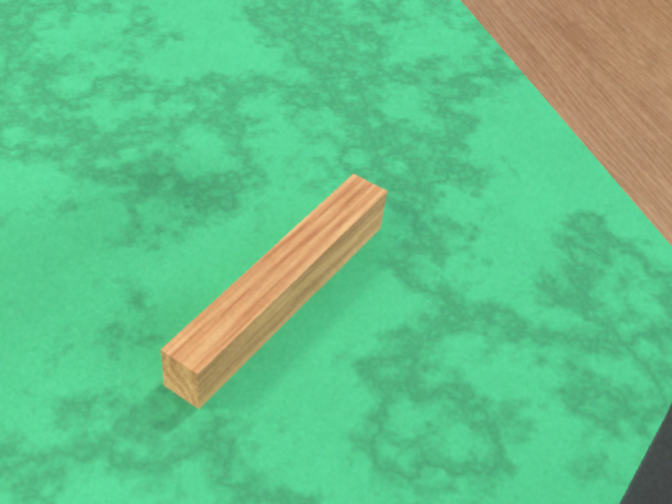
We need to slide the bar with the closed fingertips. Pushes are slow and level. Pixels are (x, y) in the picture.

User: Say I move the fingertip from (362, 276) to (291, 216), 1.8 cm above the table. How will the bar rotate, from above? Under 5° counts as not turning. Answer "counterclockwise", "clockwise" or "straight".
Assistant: counterclockwise
